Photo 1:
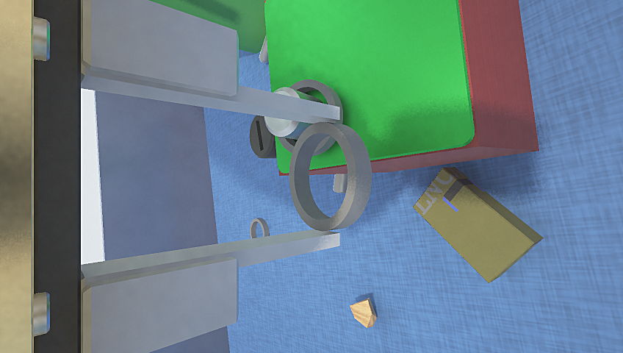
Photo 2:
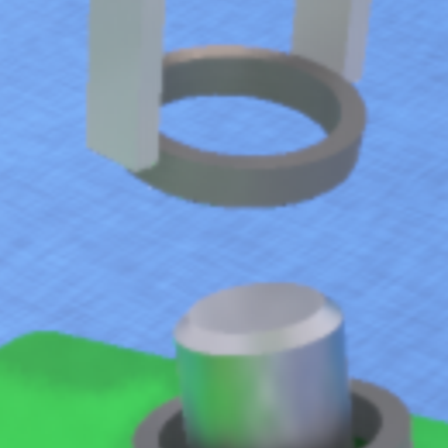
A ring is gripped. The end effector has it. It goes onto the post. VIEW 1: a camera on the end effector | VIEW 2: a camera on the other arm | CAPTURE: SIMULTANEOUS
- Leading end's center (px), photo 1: [333, 176]
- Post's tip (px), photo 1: [279, 111]
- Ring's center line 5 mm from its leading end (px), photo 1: [321, 176]
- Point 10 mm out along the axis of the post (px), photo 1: [261, 106]
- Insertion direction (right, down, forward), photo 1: [0.57, 0.00, 0.82]
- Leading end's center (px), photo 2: [232, 144]
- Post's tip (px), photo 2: [255, 307]
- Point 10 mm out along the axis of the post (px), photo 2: [247, 231]
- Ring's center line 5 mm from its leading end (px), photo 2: [237, 113]
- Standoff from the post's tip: 8.7 mm
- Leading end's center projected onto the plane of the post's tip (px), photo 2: [237, 202]
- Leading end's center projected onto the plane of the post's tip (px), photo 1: [346, 176]
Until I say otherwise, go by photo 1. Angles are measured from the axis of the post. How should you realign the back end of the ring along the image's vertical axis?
Tilt it up
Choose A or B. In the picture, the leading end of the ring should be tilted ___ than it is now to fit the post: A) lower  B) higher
A
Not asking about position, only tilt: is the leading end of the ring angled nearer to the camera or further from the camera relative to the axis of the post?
Nearer
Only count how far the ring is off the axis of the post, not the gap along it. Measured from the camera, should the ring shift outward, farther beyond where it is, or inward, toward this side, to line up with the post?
Outward
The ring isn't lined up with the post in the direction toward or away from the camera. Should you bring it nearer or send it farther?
Farther
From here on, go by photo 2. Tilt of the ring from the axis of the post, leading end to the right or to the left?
Left
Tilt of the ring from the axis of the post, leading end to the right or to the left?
Left
